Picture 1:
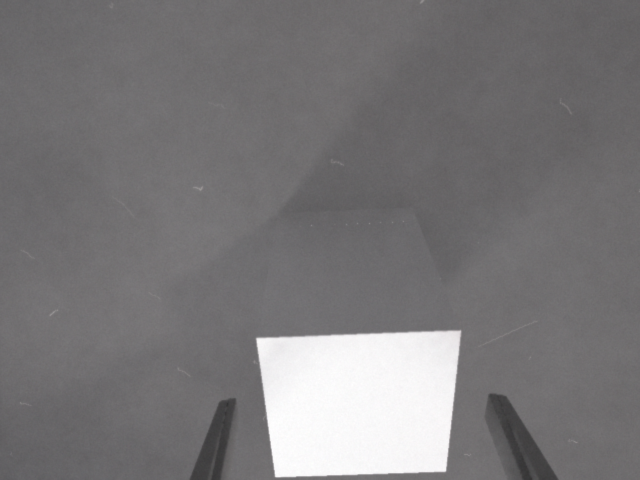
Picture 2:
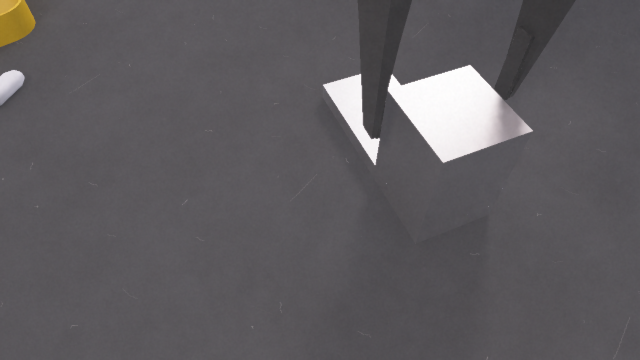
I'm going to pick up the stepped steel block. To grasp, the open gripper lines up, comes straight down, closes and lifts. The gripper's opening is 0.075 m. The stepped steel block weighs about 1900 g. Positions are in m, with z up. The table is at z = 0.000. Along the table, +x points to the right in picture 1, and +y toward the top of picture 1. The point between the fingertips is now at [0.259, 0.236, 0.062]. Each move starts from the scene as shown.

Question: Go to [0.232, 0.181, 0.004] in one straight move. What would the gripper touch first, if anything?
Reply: The stepped steel block

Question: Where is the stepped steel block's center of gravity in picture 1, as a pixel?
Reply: [351, 344]

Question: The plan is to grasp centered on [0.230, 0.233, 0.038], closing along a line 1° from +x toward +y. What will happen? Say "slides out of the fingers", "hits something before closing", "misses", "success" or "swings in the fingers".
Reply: hits something before closing

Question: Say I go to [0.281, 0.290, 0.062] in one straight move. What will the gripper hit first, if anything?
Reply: The stepped steel block
